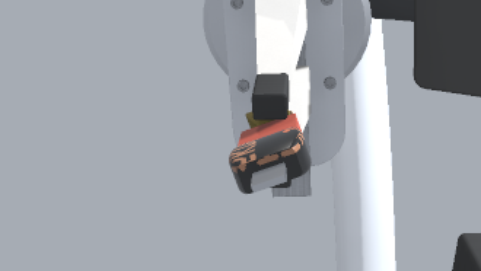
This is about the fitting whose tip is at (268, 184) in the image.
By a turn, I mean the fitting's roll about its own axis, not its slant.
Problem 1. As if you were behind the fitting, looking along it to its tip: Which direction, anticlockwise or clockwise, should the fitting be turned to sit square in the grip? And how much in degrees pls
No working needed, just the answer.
Anticlockwise, 17°
